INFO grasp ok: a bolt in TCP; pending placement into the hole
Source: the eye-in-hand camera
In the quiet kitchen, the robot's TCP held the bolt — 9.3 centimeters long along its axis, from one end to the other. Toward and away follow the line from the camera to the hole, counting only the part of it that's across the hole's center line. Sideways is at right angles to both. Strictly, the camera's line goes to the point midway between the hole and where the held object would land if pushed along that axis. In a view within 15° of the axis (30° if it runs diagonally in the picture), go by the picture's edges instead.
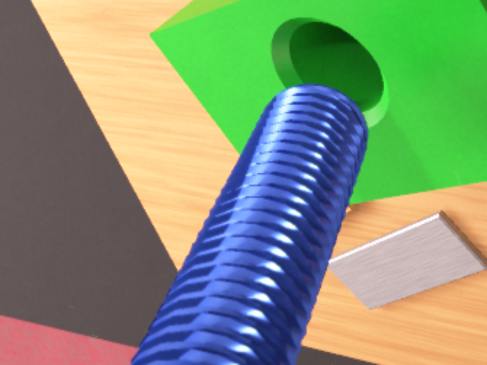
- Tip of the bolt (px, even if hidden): (316, 128)
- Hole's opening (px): (329, 75)
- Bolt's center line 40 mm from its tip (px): (241, 306)
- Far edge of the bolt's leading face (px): (291, 159)
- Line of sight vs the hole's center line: 51 deg
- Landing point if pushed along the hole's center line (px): (355, 87)
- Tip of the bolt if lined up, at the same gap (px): (289, 115)
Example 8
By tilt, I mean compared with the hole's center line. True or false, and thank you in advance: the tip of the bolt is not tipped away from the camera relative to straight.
False
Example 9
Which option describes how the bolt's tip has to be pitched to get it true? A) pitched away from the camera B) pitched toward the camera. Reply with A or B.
B
